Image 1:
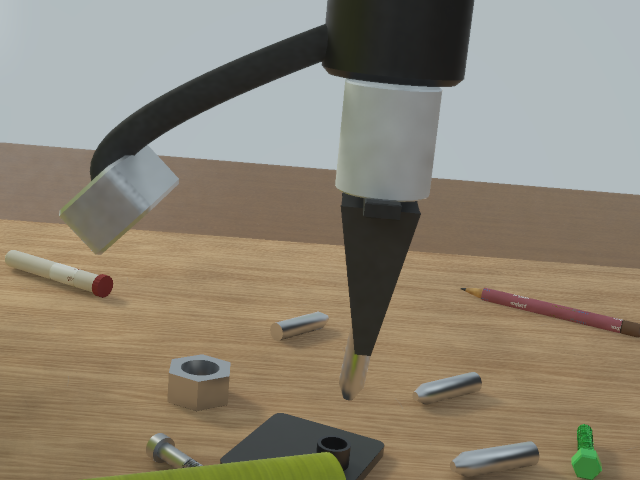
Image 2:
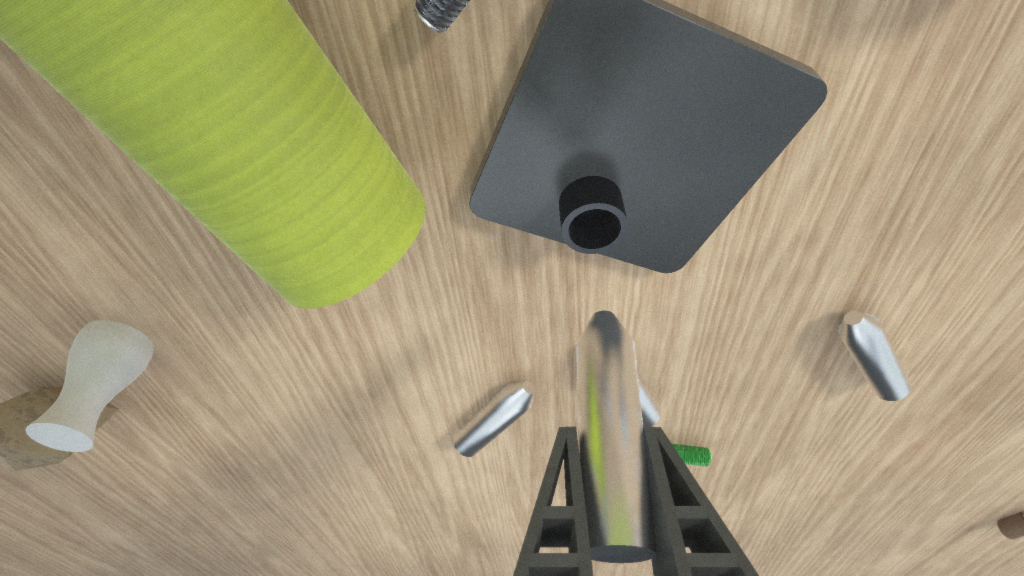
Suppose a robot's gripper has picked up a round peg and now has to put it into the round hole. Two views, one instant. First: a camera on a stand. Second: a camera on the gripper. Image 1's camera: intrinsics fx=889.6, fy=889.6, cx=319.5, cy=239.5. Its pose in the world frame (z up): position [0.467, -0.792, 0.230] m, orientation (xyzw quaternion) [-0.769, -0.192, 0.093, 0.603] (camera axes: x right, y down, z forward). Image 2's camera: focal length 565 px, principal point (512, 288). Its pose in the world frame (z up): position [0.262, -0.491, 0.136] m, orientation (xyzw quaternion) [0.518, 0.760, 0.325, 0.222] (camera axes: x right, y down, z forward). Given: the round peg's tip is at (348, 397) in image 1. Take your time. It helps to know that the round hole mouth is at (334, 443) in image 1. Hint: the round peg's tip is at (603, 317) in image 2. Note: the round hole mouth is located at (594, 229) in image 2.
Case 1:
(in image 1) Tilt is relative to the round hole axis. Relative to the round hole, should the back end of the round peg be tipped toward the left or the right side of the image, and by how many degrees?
Toward the left side, 6 degrees
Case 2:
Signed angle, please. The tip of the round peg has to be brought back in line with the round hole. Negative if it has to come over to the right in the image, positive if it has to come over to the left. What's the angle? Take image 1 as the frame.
-6°
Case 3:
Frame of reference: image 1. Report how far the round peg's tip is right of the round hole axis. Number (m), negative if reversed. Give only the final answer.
0.0043
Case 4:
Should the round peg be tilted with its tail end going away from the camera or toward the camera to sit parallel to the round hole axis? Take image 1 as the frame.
away
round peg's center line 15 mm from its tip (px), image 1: (354, 368)
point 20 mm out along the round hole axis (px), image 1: (338, 403)
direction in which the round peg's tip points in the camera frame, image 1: [-0.18, 0.94, 0.30]
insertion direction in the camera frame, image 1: [-0.09, 0.96, 0.26]
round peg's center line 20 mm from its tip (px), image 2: (609, 403)
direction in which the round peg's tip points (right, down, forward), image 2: [0.05, -0.79, 0.62]
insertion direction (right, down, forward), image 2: [0.00, -0.72, 0.69]
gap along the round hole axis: 0.0235 m
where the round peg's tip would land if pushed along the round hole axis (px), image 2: (592, 243)
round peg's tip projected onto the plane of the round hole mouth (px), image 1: (343, 444)
